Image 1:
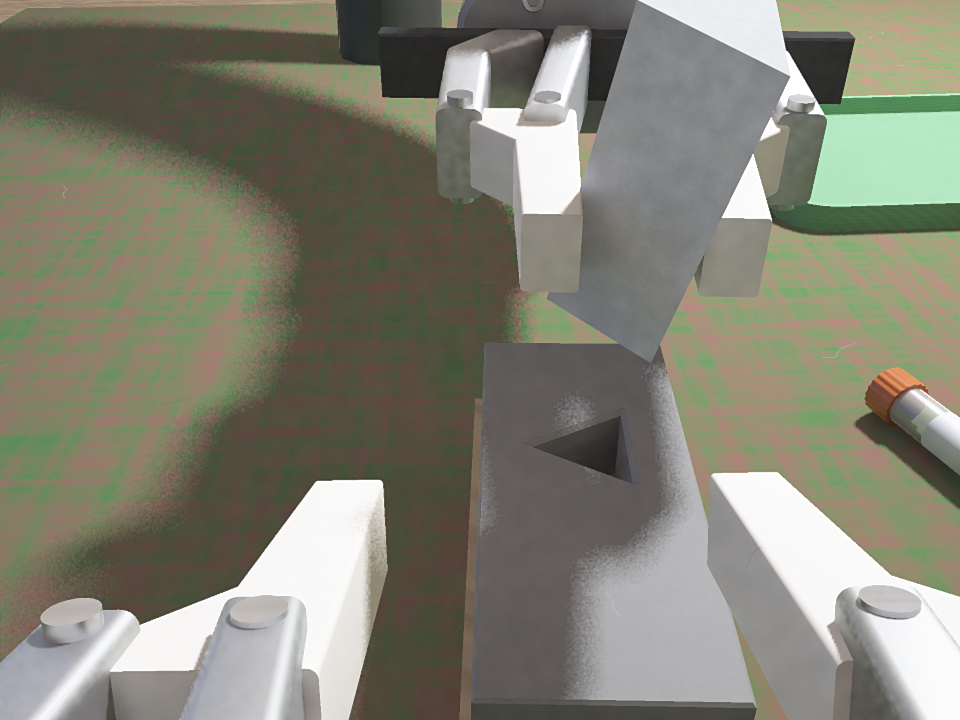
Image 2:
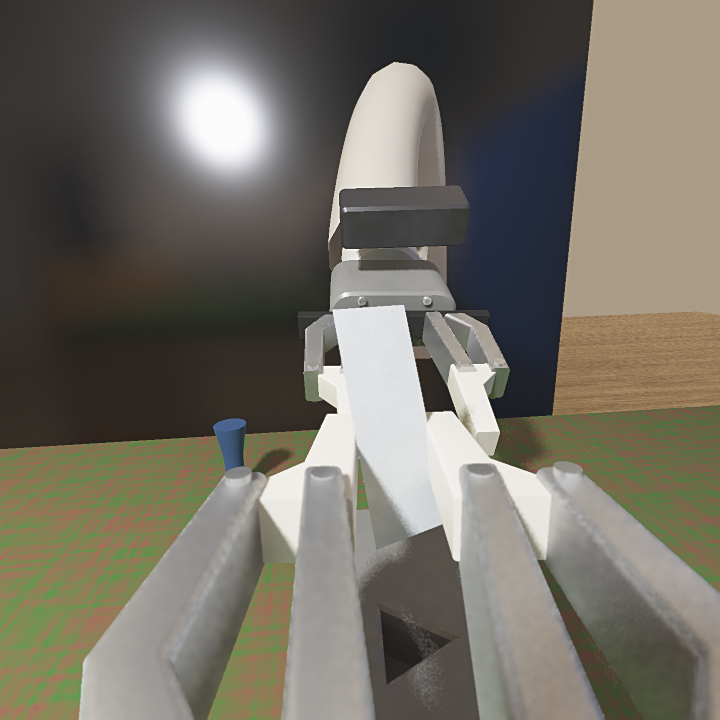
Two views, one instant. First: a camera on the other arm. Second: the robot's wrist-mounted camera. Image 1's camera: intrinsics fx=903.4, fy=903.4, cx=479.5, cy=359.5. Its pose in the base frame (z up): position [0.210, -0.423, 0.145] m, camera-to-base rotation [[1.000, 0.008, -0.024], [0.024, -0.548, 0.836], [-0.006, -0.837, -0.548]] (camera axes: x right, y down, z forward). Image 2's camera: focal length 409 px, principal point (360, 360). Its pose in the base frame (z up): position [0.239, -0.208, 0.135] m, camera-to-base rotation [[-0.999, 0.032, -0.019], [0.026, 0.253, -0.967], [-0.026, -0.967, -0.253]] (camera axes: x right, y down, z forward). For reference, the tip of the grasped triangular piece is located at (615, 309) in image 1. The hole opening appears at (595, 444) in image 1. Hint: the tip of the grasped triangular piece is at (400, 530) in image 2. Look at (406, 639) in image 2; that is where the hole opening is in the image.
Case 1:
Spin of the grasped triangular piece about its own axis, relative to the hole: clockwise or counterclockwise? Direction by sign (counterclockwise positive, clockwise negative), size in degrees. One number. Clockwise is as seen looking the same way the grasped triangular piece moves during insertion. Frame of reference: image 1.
-2
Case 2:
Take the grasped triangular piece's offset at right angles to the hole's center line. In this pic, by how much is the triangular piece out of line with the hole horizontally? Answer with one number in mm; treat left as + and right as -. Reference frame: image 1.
-2 mm
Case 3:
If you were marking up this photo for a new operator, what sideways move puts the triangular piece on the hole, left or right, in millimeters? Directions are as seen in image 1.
Left, 2 mm
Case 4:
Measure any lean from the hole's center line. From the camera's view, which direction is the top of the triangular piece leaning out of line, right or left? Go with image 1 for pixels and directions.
Right
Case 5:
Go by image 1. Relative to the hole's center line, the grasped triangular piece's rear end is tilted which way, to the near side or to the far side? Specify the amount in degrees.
Near side, 19°
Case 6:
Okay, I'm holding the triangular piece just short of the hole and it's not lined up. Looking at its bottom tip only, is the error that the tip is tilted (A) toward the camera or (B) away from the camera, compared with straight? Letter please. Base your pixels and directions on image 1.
B
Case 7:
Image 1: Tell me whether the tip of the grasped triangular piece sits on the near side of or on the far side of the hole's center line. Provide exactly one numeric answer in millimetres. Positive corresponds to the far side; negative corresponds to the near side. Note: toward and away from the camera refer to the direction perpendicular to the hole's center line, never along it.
-3
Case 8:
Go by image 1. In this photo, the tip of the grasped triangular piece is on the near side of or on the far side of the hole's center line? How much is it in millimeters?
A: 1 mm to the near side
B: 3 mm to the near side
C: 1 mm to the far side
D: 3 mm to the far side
B
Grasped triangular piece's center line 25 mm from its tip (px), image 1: (659, 199)
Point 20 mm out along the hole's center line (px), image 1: (602, 353)
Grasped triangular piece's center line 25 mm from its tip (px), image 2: (380, 428)
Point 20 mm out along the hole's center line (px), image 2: (406, 574)
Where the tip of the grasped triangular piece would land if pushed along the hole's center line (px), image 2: (400, 630)
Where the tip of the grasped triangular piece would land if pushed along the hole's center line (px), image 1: (602, 453)
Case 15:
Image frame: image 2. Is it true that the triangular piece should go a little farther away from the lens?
No
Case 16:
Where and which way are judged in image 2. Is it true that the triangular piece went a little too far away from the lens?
Yes
